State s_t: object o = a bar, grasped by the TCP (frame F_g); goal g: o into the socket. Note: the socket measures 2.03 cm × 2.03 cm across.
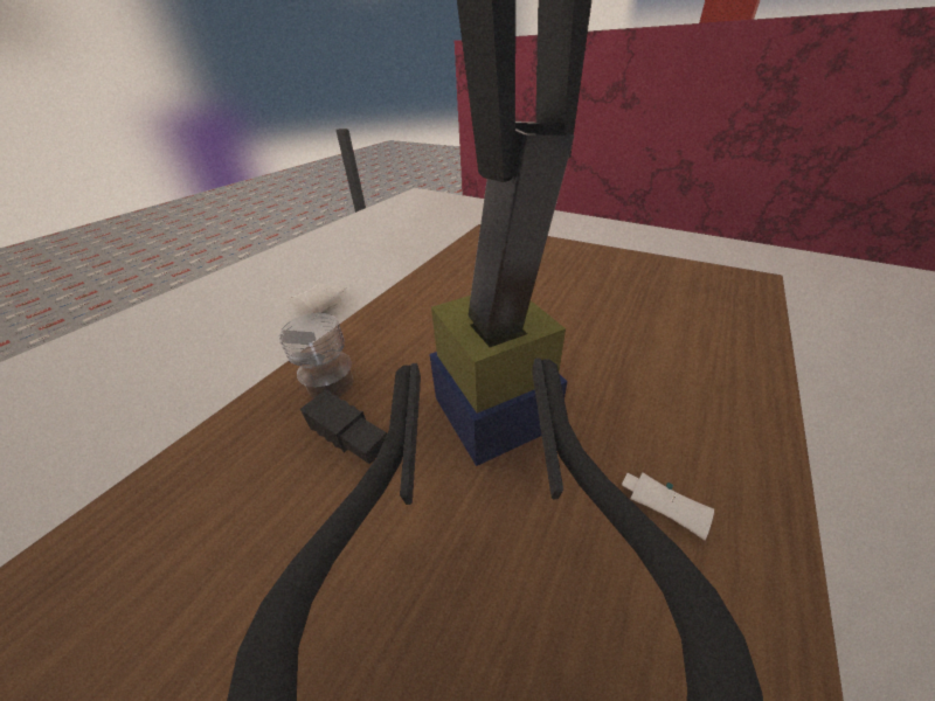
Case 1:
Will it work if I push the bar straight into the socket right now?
Not yet. Swing the bar's top 9° left, pivoting on its tip. Shift the bar 1.5 mm right and 2.1 mm to the near side. Then slide it straight in.

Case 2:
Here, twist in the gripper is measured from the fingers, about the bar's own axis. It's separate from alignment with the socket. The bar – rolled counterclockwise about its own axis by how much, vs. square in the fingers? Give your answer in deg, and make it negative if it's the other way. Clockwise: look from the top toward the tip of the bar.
-13
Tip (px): [494, 322]
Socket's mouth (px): [498, 329]
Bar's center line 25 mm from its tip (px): [504, 275]
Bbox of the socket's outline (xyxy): [469, 312, 528, 347]
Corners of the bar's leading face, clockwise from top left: [466, 314], [502, 307], [523, 330], [486, 339]
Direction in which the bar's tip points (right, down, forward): [-0.11, 0.75, 0.65]
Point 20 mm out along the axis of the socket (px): [498, 292]
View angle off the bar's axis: 55°
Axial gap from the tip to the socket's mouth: 2.5 mm
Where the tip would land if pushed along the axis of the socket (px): [494, 326]
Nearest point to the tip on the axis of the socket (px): [498, 325]
